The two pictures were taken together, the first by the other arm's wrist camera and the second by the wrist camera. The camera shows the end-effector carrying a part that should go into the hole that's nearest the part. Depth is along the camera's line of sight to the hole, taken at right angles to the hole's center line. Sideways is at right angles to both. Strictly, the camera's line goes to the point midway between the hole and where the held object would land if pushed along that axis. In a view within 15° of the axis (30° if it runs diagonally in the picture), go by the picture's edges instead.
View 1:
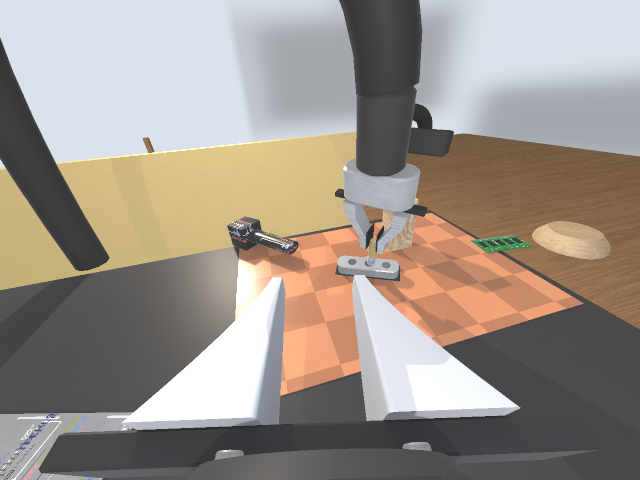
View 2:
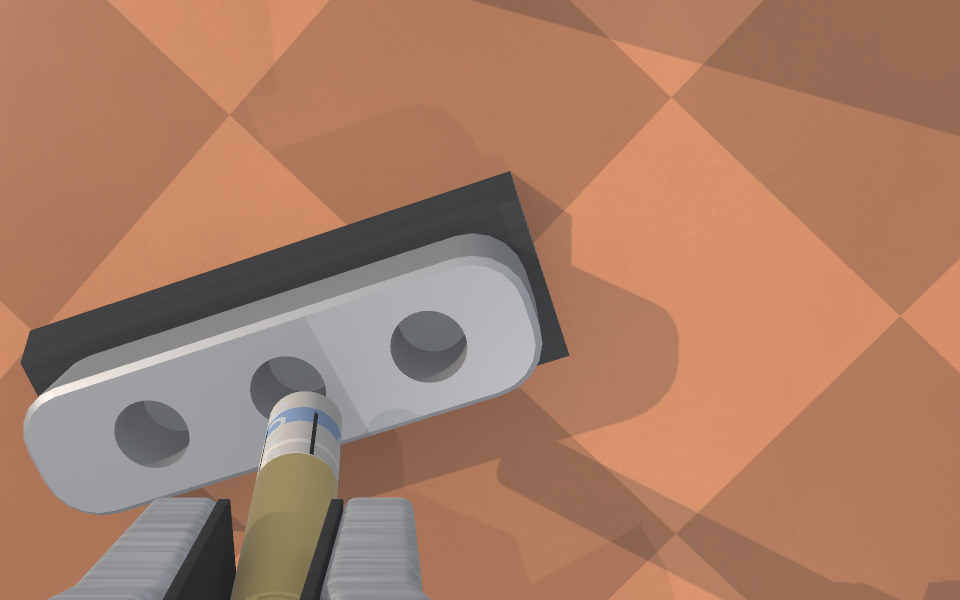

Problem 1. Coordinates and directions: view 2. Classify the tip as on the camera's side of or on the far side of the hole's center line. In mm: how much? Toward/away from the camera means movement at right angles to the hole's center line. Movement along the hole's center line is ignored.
Far side, 0.5 mm

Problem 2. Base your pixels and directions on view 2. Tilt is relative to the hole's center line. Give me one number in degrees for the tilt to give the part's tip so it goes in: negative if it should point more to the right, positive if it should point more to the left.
-7°

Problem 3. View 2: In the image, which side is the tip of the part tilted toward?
Left

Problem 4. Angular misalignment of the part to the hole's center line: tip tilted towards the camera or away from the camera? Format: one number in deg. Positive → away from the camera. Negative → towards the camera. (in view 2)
-1

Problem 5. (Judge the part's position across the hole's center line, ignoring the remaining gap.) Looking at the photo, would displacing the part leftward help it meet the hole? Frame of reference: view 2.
Yes

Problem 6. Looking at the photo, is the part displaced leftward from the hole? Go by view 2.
No
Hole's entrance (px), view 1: (368, 263)
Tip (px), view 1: (370, 262)
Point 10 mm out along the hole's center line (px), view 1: (369, 258)
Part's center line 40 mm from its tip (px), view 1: (374, 243)
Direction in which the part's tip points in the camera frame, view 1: [0.06, 0.65, 0.76]
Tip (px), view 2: (306, 422)
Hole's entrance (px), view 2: (288, 391)
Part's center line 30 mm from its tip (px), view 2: (287, 550)
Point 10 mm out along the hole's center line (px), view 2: (274, 420)
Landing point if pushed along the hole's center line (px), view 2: (312, 404)
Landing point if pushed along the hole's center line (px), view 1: (370, 265)

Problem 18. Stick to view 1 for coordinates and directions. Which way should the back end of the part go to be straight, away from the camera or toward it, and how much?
Away from the camera, 6 degrees.

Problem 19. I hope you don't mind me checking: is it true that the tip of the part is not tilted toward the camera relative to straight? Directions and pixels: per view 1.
Yes

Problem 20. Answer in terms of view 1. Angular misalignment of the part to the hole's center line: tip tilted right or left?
Left

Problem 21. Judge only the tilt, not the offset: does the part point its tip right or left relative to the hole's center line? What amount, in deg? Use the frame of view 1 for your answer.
Left, 4°
